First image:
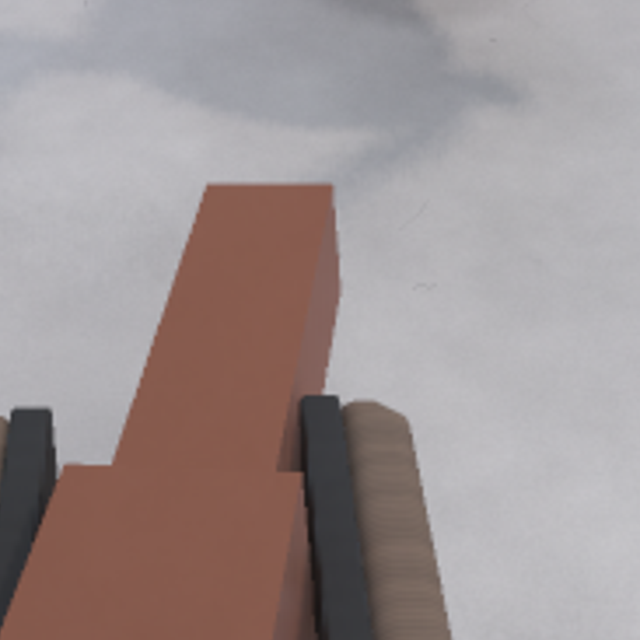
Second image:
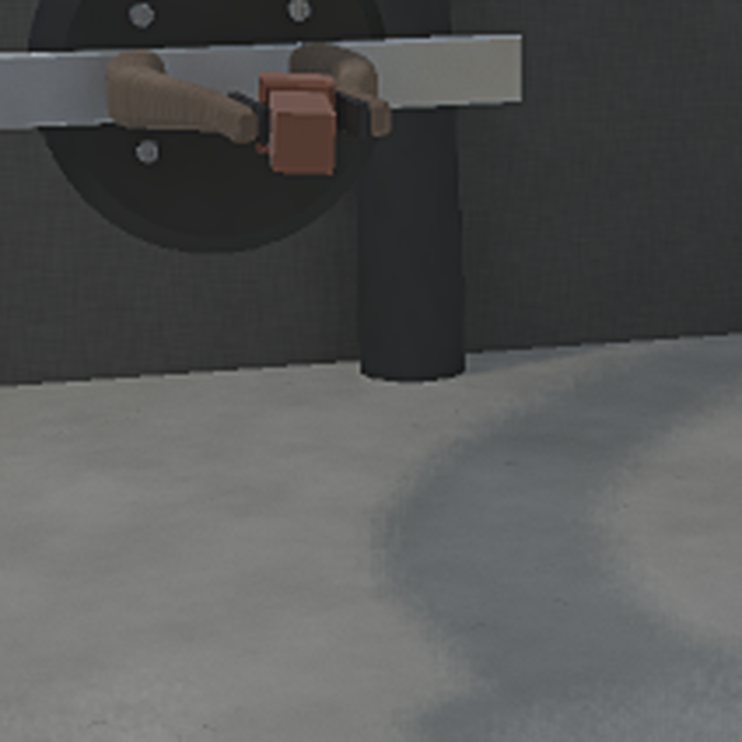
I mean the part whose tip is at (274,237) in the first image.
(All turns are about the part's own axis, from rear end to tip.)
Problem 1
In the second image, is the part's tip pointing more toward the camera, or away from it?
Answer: toward
